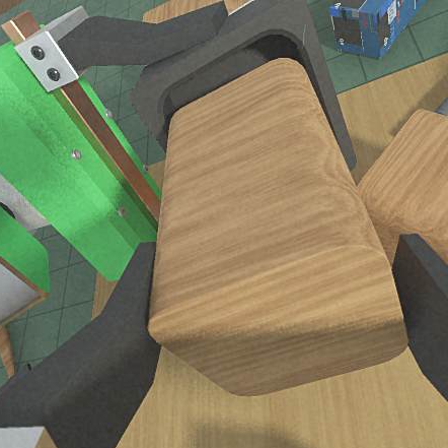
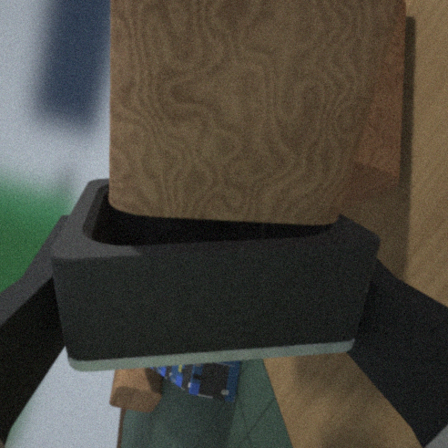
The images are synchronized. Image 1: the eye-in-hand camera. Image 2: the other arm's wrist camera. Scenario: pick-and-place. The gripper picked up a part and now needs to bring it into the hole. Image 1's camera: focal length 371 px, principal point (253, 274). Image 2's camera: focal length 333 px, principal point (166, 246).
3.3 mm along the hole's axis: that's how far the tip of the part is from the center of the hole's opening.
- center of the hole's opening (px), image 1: (251, 134)
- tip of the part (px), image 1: (256, 147)
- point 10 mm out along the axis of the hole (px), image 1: (253, 146)
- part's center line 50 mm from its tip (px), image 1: (271, 233)
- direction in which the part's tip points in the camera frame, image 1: [-0.09, -0.76, 0.64]
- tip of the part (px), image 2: (210, 189)
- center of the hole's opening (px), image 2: (195, 201)
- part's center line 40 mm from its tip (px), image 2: (231, 28)
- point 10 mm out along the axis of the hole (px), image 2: (196, 166)
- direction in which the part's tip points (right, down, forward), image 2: [-0.08, 0.91, 0.40]
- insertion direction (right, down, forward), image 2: [0.02, 0.91, 0.41]
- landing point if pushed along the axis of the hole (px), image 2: (209, 200)
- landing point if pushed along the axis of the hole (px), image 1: (256, 144)

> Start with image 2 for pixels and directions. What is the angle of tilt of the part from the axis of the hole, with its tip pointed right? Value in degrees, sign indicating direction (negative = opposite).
-5.4

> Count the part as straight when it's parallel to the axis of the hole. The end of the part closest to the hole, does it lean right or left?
It leans left.

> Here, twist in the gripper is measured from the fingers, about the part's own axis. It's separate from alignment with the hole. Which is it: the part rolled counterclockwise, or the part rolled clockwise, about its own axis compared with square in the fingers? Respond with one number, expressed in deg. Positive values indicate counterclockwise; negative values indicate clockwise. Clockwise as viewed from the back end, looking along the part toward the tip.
24.3

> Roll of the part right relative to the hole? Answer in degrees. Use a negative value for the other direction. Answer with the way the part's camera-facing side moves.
-1.3

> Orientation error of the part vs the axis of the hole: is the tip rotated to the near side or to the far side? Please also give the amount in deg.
near side, 1.0 degrees

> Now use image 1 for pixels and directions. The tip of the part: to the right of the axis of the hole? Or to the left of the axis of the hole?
right

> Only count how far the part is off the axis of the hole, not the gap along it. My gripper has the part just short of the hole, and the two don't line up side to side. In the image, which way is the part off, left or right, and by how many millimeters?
Right, 1.2 mm

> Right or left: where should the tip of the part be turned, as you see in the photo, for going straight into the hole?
right

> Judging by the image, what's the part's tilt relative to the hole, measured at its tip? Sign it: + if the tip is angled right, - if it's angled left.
-1.8°
